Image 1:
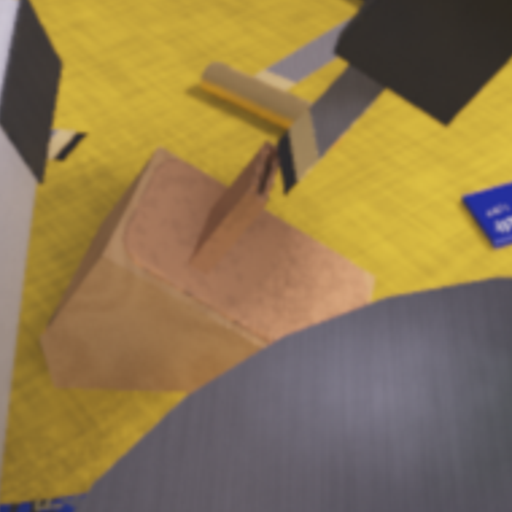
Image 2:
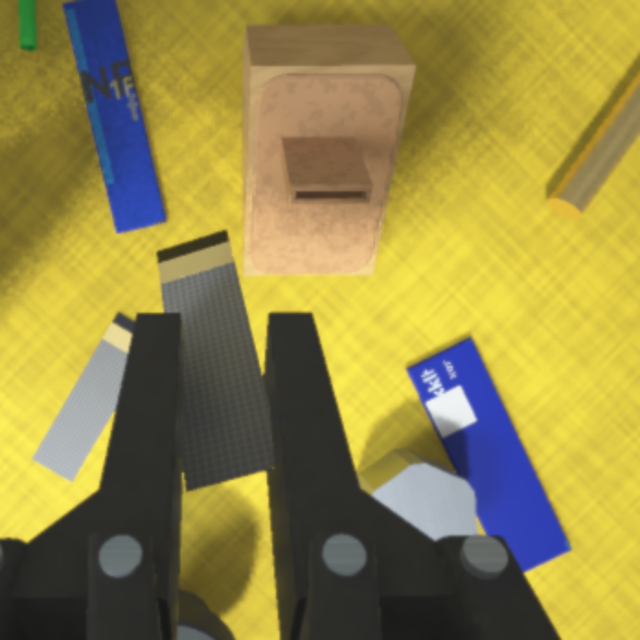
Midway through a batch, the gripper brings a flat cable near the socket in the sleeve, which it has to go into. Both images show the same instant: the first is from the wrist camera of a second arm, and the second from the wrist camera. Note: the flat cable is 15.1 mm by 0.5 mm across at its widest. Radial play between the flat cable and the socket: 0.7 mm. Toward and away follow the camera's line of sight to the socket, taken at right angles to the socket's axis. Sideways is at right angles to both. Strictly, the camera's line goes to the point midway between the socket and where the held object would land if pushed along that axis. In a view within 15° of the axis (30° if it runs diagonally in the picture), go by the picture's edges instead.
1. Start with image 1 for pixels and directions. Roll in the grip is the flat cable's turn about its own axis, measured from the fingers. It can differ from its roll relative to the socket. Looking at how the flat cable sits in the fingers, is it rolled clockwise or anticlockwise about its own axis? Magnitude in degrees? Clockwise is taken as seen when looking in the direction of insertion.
16° anticlockwise

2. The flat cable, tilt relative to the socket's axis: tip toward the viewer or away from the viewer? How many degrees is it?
8° toward

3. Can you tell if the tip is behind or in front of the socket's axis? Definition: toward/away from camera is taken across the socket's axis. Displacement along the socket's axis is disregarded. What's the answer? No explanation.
in front

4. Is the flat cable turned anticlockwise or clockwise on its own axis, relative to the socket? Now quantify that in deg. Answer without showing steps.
16° anticlockwise

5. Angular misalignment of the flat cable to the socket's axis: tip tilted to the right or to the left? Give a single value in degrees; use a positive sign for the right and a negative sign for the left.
-3

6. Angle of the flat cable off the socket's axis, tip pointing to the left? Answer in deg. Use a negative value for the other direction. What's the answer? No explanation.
3
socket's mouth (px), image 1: (267, 170)
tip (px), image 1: (280, 168)
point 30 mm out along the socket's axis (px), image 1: (341, 80)
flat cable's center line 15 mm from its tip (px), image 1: (331, 114)
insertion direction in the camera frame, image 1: [-0.57, 0.67, 0.47]
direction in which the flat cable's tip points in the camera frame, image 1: [-0.65, 0.68, 0.34]
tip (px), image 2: (191, 240)
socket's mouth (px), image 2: (330, 195)
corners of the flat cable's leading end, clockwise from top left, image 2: (156, 250), (225, 229), (226, 230), (157, 252)
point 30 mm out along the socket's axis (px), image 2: (350, 269)
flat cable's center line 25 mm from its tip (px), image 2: (207, 328)
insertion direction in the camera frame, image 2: [0.00, -0.69, 0.73]
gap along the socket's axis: 27.1 mm
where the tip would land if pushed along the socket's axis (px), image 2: (193, 175)
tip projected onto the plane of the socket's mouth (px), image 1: (208, 255)
